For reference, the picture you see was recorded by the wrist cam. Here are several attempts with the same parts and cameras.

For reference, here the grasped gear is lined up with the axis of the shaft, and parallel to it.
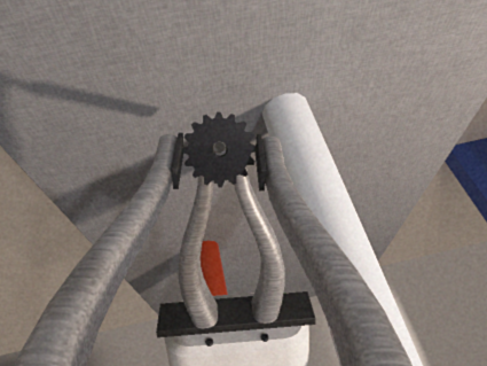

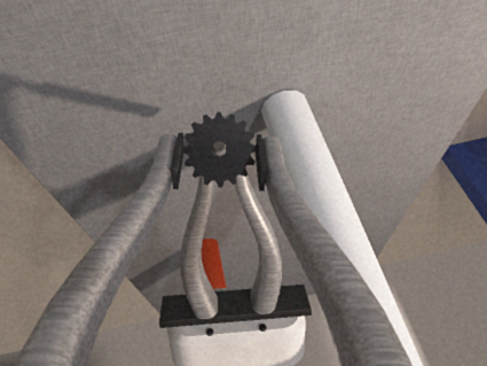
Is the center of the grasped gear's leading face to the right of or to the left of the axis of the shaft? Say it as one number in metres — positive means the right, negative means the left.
-0.0001

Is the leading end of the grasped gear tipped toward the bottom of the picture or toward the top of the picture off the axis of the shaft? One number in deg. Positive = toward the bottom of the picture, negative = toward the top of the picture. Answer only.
0

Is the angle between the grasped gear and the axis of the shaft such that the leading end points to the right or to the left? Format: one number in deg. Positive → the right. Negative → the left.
0
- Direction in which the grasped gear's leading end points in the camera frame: [-0.01, 0.00, 1.00]

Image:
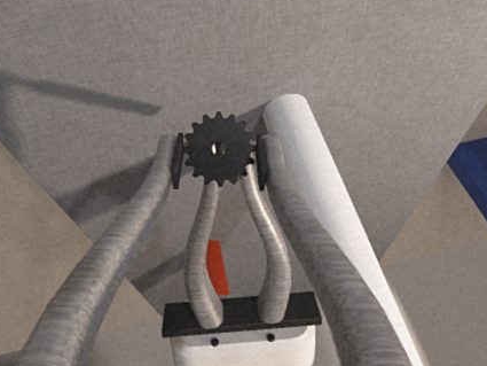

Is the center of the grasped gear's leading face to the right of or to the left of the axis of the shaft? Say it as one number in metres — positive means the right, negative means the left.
-0.0035

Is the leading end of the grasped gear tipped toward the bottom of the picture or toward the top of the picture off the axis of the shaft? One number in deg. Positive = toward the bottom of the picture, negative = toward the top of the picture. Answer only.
1

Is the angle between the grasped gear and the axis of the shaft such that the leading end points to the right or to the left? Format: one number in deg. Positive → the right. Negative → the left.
0
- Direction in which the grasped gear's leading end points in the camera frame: [0.00, 0.02, 1.00]

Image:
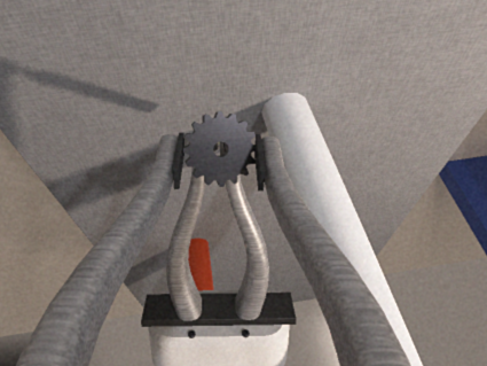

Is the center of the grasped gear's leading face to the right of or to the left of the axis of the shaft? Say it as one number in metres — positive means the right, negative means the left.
0.0023

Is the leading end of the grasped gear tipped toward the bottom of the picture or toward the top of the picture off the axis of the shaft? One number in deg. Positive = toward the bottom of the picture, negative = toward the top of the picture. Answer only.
1

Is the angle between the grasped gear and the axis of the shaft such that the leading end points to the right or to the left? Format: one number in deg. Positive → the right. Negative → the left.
-8
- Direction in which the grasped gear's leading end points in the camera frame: [-0.15, 0.02, 0.99]

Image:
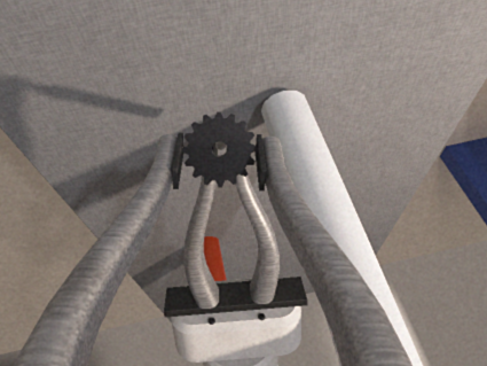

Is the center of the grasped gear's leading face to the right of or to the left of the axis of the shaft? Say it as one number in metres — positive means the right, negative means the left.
-0.0008

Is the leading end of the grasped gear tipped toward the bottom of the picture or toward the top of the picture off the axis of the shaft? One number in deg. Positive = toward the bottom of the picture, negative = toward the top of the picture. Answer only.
0

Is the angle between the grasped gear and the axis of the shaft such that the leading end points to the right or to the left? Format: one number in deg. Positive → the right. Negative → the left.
0
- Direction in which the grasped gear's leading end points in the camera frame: [0.00, 0.01, 1.00]

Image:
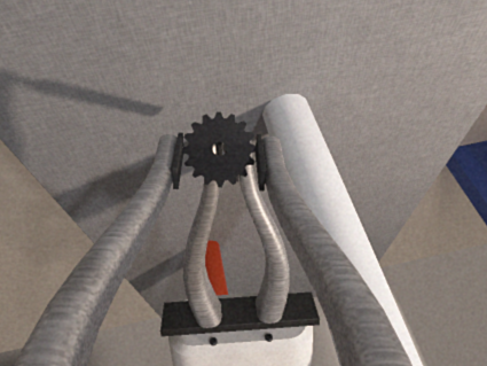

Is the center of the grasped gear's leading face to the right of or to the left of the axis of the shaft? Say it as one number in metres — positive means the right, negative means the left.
-0.0036

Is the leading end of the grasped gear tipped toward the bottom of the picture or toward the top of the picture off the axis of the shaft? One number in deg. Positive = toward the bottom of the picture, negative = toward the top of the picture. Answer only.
0

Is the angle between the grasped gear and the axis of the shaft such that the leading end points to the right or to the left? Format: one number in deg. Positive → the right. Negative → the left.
2
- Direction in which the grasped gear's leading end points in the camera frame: [0.03, 0.01, 1.00]

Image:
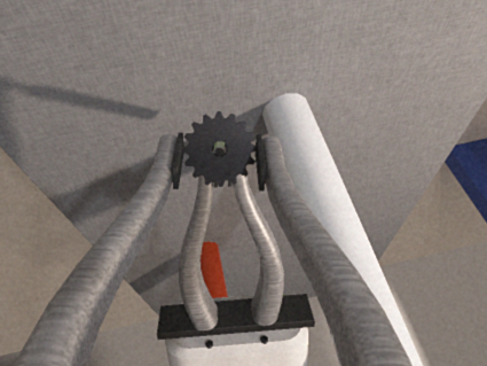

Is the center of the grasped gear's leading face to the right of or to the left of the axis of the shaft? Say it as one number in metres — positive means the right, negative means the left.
-0.0001

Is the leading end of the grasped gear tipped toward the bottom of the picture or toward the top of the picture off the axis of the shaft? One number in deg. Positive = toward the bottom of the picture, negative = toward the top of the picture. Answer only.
1

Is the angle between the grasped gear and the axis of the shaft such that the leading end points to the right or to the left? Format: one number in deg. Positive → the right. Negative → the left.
-2
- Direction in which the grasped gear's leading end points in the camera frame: [-0.04, 0.02, 1.00]
